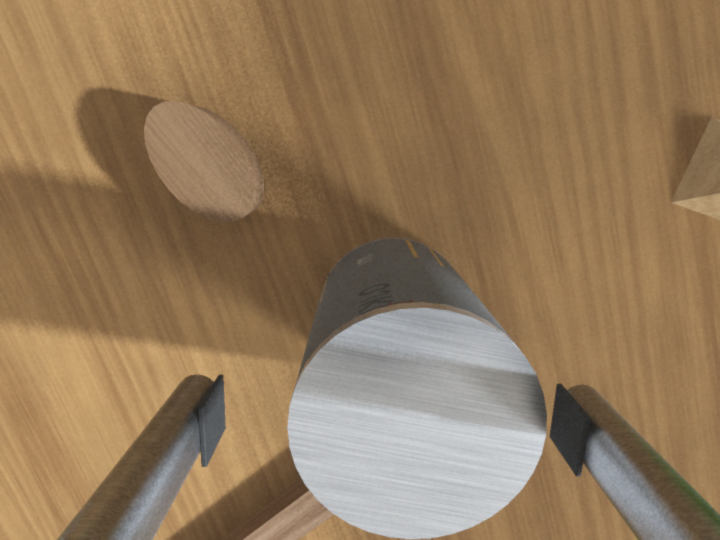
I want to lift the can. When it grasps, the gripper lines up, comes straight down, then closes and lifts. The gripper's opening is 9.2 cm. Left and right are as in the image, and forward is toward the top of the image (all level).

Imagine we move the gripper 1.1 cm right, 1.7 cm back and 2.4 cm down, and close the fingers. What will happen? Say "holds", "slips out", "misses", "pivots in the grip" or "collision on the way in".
holds

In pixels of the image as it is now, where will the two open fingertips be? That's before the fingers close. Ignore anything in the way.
[282, 410] and [553, 417]

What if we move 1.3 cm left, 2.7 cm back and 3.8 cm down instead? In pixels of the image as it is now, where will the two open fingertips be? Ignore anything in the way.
[223, 415] and [470, 421]

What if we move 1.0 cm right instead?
[260, 401] and [587, 410]

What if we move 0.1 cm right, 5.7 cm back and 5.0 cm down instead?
[271, 465] and [494, 470]

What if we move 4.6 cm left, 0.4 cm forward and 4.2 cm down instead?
[128, 333] and [381, 340]

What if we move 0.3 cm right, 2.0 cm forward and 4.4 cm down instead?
[264, 289] and [519, 296]

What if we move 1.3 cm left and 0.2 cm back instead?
[177, 407] and [504, 415]

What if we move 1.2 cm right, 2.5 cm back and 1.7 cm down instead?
[279, 444] and [559, 452]
